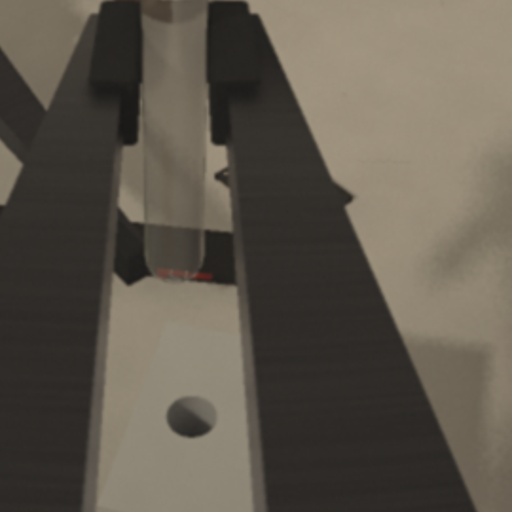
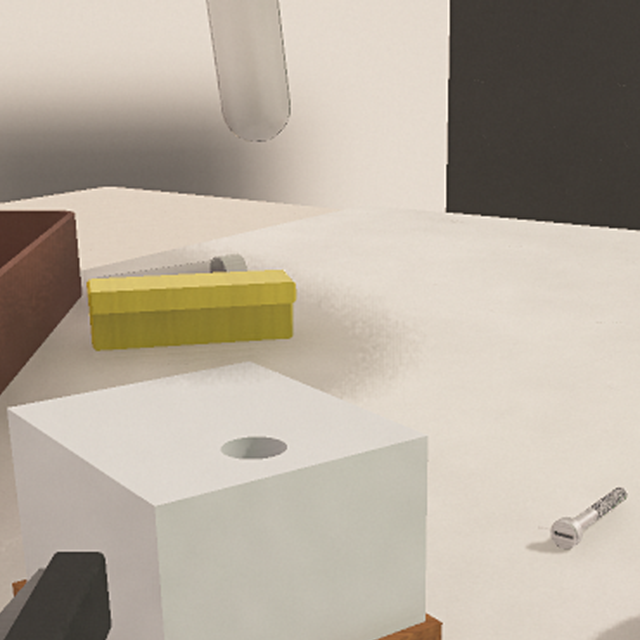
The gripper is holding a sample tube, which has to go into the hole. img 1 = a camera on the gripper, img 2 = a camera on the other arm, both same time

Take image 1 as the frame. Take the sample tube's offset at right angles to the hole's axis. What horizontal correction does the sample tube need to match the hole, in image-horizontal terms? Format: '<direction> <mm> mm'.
right 3.0 mm
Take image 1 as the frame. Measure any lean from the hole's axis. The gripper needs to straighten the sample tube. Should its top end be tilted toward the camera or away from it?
toward
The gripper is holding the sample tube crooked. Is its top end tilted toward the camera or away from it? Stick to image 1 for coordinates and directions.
away
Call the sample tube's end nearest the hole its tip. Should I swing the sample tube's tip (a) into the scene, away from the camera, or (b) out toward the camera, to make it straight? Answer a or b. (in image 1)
a
